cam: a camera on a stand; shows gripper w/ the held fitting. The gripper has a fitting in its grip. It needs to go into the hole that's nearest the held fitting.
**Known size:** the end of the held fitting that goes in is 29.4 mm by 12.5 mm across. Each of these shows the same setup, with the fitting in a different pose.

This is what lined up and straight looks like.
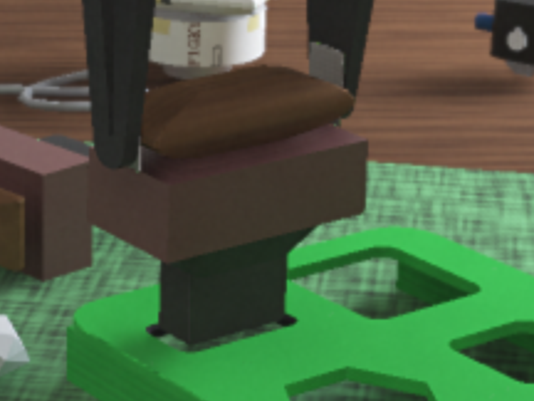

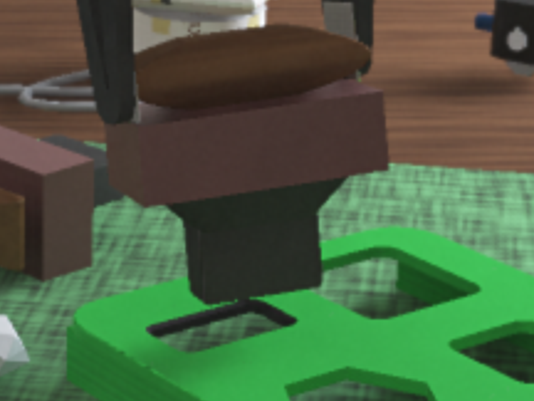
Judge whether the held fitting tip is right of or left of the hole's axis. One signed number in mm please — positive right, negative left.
+7.8
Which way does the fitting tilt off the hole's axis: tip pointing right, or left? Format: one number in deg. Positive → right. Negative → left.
+7
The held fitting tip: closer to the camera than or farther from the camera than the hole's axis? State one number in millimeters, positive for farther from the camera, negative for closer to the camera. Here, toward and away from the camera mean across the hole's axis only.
-3.6
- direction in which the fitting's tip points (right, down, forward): [0.11, 0.96, 0.24]

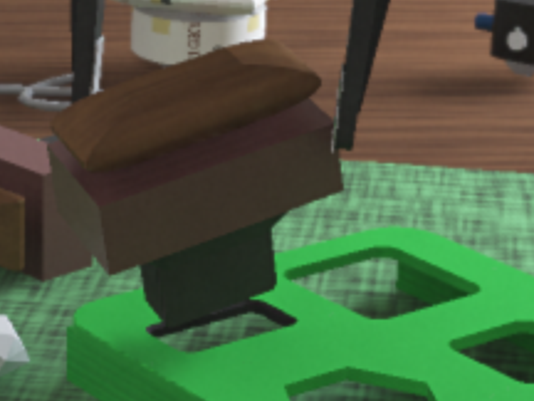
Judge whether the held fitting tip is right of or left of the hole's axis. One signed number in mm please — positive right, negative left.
-2.6
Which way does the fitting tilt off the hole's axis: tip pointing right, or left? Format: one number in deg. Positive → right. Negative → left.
+8
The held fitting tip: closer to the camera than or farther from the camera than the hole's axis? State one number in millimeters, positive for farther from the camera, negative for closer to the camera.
-2.5
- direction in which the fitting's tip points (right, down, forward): [0.16, 0.80, 0.58]

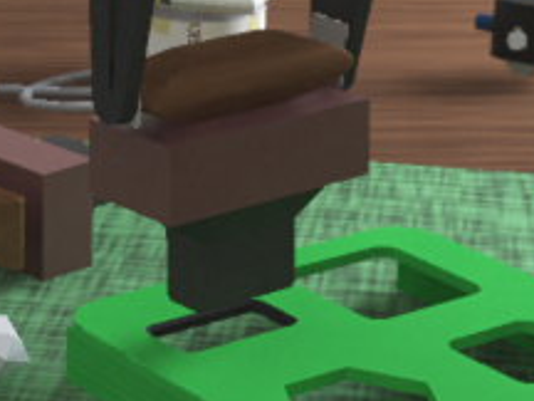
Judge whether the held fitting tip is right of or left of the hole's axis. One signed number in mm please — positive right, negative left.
+2.0
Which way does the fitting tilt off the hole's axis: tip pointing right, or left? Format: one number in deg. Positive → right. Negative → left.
+3
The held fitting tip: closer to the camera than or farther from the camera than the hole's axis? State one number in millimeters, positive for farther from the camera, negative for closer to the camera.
-0.7
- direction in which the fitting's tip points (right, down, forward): [0.04, 0.93, 0.35]

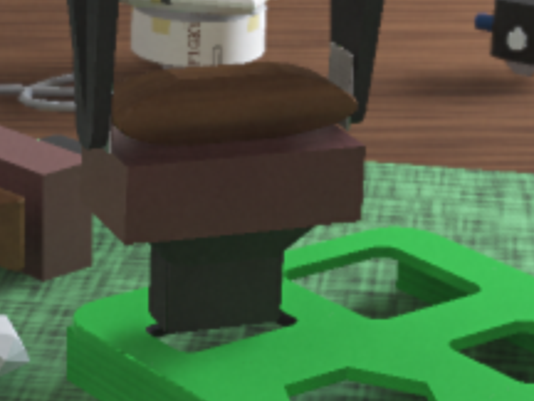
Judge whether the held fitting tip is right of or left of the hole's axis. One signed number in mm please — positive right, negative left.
-1.9
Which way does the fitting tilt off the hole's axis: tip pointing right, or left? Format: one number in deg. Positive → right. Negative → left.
0
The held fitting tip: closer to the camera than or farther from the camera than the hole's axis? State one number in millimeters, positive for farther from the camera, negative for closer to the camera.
-1.4
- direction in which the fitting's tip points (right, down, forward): [-0.01, 0.93, 0.38]

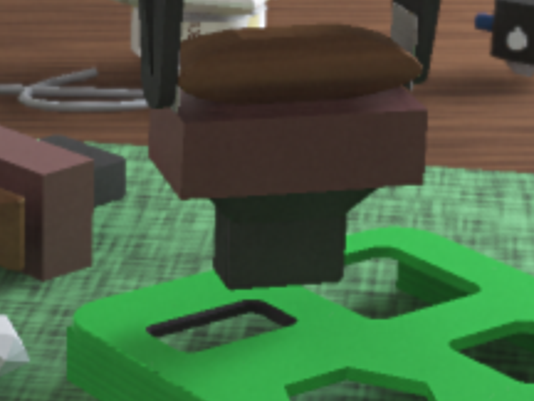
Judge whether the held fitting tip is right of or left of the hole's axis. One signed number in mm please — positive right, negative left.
+12.7
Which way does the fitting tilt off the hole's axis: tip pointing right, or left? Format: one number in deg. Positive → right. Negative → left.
0
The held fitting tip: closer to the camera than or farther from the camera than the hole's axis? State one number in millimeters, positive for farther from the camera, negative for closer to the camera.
+10.0
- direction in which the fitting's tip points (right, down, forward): [0.00, 0.92, 0.39]

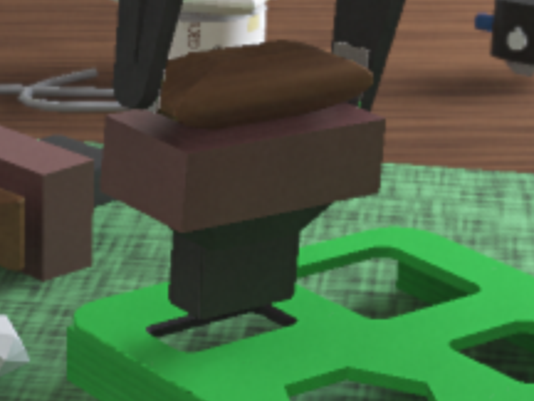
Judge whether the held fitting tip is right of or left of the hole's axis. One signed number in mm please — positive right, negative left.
+2.0
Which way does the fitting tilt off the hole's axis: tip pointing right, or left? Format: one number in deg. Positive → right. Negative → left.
-2
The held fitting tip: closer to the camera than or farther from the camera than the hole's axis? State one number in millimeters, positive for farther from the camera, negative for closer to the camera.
-1.6
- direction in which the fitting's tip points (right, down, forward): [-0.04, 0.93, 0.38]

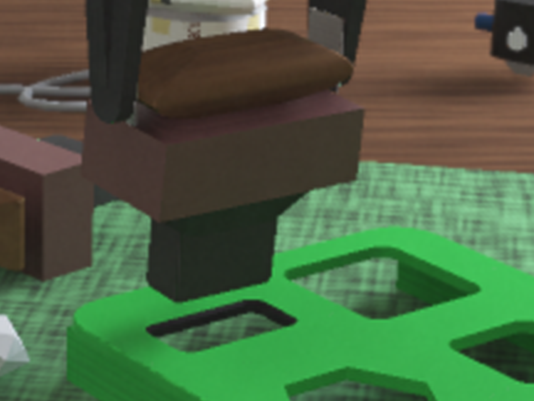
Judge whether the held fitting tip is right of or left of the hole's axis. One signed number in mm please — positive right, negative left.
-3.6
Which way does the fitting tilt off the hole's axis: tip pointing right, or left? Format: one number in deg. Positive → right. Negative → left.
-3
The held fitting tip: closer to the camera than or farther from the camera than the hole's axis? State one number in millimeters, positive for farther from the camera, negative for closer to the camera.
+5.8
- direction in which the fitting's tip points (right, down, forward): [-0.06, 0.91, 0.42]
